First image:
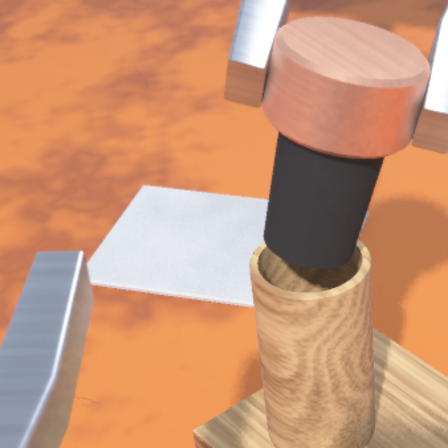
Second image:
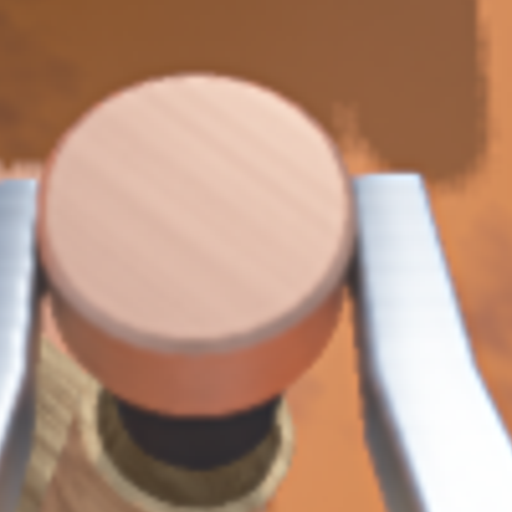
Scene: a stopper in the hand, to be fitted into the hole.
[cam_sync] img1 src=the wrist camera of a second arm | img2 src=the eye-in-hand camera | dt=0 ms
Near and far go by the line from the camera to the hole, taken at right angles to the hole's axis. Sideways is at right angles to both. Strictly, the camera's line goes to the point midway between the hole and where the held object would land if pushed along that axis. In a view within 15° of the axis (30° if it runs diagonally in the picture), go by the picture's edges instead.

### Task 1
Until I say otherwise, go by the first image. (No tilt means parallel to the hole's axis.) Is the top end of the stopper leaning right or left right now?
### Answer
Right
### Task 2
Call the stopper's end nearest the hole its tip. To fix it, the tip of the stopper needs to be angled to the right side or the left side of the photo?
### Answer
It needs to be angled to the right side.
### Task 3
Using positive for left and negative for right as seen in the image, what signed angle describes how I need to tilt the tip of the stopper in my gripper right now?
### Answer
-15°
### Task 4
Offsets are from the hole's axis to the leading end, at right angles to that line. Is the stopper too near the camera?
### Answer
Yes
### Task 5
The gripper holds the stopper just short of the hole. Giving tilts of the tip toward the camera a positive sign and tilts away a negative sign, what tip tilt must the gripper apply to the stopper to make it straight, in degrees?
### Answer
-4°
